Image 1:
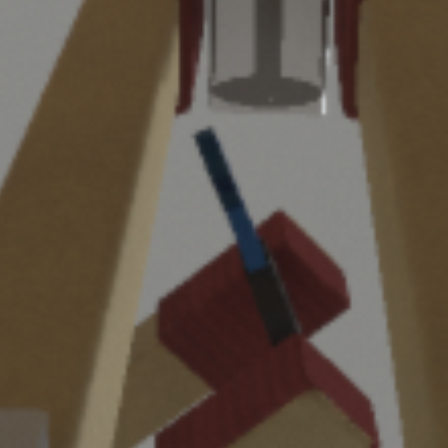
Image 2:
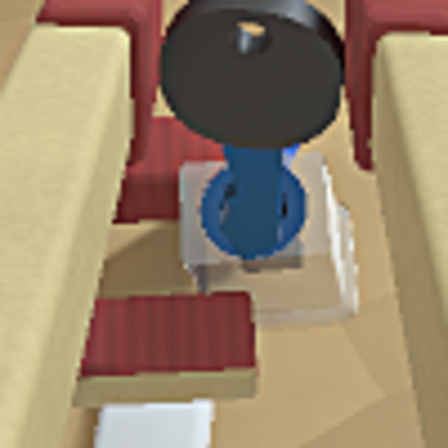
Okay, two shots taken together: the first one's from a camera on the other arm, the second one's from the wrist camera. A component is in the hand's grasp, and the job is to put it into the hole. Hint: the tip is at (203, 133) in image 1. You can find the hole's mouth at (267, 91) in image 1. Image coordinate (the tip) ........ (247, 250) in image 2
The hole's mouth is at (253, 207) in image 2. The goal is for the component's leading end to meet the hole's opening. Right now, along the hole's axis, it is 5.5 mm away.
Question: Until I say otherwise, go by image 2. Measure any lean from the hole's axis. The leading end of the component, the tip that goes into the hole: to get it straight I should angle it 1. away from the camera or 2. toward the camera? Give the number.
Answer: 1
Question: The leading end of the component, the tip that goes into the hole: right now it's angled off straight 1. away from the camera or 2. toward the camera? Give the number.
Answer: 2
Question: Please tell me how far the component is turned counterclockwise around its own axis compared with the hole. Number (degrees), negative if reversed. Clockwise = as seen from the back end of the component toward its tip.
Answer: -9
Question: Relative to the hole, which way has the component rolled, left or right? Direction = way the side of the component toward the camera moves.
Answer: left
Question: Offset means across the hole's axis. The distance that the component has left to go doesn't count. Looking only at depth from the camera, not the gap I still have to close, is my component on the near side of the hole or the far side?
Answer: It's on the near side.
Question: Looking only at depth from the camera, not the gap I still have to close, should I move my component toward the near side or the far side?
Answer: Toward the far side.
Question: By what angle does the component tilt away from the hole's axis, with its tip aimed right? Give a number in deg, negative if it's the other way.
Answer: -15
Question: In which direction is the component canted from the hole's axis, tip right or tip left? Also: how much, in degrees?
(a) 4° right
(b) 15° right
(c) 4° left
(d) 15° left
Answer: d
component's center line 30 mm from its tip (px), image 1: (283, 326)
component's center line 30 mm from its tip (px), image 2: (252, 53)
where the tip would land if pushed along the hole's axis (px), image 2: (254, 266)
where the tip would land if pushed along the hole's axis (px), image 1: (204, 90)
